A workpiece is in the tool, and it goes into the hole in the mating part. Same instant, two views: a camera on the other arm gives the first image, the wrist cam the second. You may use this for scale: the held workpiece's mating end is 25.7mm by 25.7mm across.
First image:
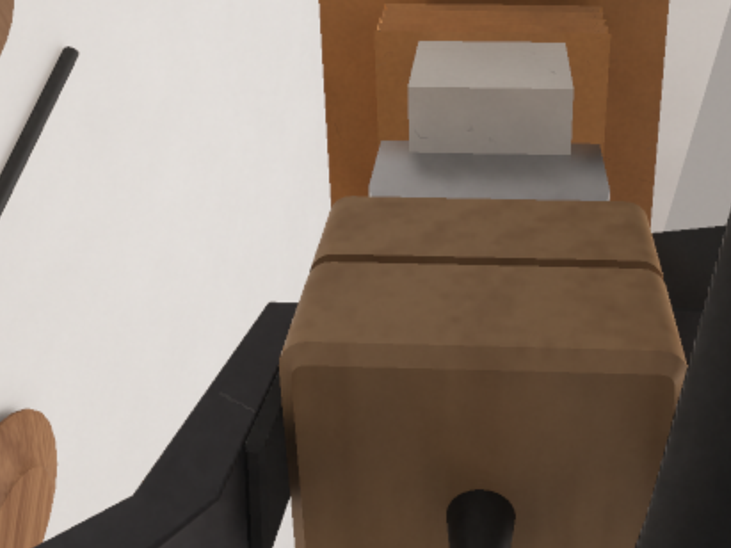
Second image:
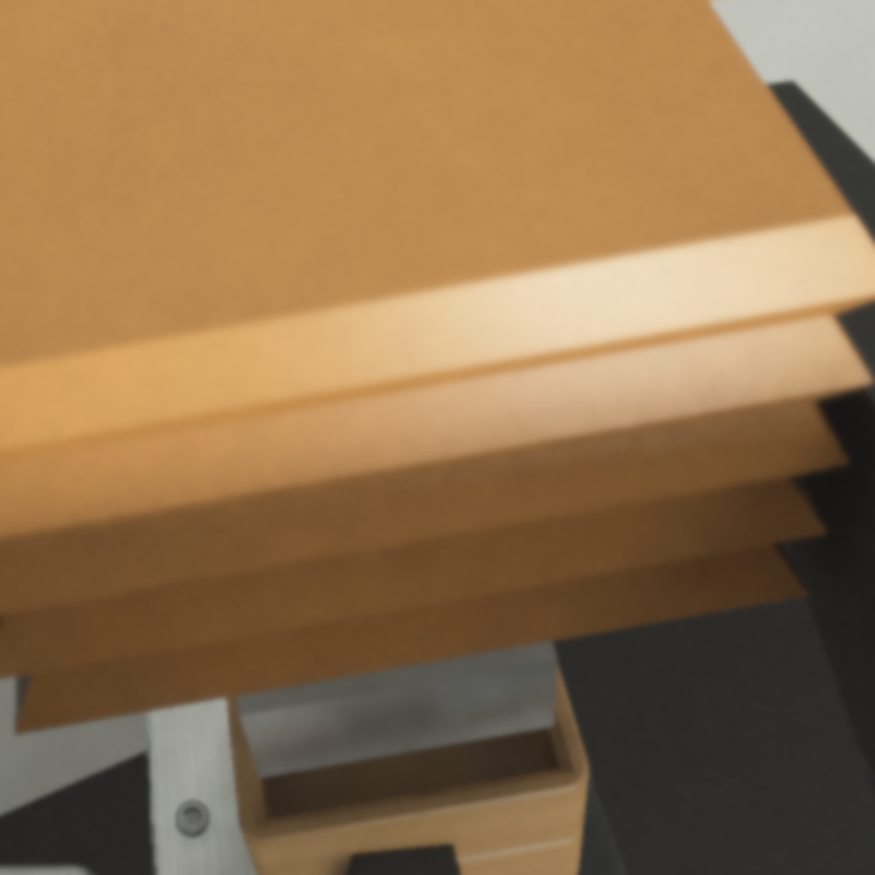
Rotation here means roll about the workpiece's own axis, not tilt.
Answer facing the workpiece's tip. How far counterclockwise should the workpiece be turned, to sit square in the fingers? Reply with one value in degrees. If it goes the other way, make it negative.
4

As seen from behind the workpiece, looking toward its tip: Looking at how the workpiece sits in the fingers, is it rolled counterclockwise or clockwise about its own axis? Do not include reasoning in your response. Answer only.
counterclockwise

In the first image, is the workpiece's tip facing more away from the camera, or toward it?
toward

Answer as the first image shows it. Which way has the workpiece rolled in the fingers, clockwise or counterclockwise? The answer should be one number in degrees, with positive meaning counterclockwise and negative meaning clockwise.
-4
